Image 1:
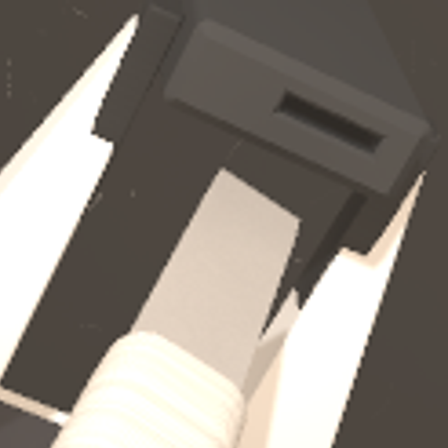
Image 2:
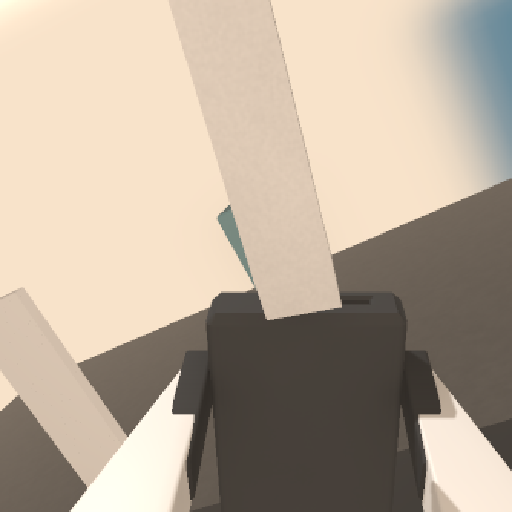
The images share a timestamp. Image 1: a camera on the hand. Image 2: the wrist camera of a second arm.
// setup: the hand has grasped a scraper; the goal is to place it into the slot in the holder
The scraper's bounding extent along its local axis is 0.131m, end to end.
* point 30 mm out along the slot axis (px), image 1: (360,210)
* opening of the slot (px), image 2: (330,300)
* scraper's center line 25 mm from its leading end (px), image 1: (234,252)
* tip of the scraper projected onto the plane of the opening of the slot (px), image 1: (258,187)

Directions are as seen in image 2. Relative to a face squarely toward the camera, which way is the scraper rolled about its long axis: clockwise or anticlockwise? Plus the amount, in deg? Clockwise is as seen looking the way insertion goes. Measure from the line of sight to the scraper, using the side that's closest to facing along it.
clockwise, 12°
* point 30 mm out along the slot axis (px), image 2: (333,135)
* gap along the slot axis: 2.9 mm

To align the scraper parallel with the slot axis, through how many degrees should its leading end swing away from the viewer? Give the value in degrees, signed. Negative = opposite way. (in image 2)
-1

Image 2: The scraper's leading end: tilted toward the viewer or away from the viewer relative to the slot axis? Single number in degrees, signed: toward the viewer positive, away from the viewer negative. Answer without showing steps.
-1
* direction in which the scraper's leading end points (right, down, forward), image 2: [0.24, 0.84, 0.49]
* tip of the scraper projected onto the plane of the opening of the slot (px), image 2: (304,328)

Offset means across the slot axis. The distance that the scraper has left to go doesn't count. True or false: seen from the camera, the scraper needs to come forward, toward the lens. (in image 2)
False

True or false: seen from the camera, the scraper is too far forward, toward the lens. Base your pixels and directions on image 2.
True
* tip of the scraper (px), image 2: (304,313)
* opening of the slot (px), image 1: (330,126)
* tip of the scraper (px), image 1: (260,195)

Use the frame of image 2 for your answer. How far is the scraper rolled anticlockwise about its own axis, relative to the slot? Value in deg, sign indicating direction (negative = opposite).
-5
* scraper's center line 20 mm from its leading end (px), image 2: (273,201)

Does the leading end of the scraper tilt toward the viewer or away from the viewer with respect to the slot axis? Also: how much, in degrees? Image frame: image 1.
away, 9°

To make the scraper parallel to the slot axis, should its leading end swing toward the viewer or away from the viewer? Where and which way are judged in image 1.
toward
